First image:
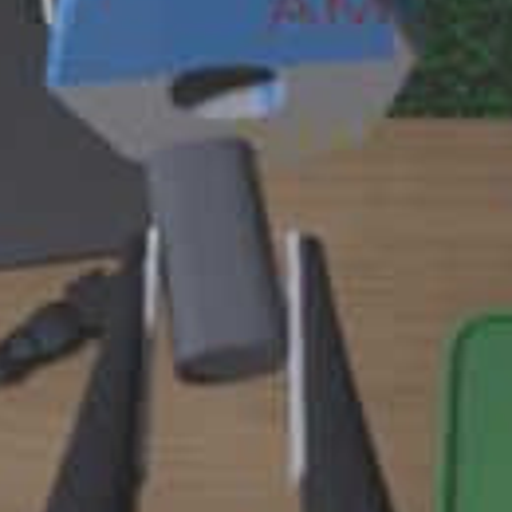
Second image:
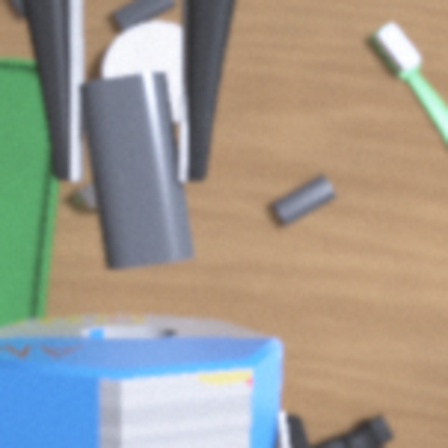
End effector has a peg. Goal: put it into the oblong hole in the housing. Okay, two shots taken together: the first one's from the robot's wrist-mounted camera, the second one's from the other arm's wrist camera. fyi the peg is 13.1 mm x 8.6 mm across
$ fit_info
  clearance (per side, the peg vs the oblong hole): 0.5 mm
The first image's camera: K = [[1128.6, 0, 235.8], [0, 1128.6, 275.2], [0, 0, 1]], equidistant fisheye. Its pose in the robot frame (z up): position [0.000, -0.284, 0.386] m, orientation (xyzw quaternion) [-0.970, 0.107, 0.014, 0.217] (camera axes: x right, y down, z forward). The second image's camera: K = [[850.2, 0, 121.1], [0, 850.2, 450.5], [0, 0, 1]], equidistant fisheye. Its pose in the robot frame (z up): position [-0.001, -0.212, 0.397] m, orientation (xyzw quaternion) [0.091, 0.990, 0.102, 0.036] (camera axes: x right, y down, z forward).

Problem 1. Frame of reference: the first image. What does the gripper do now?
Tilt the peg's rear end 9 deg left, pivoting on its tip. Roll it 5 deg counterclockwise, as seen from its rear end. Move the peg 3.0 mm right. Then slide it straight in.
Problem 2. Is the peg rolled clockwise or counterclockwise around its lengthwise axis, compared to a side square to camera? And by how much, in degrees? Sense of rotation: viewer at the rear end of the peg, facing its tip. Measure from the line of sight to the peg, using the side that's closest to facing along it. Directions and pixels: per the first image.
clockwise, 2 deg
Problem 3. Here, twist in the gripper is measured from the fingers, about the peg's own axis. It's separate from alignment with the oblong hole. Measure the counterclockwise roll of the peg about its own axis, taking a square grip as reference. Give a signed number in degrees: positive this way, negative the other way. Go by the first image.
+4
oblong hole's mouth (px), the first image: [226, 92]
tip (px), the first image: [200, 161]
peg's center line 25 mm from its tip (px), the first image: [232, 344]
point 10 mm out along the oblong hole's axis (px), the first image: [225, 156]
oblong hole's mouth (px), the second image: [129, 332]
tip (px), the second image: [150, 262]
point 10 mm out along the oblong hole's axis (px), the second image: [129, 265]
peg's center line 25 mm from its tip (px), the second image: [124, 94]
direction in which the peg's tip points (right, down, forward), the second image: [0.15, 0.94, 0.30]
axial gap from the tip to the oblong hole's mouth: 10.4 mm
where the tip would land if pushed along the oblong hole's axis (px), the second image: [149, 332]
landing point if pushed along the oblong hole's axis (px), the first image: [202, 94]
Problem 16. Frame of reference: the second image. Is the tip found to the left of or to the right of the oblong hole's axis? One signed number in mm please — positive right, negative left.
+3.0
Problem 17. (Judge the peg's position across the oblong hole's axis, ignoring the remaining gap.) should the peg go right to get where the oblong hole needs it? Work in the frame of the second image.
no
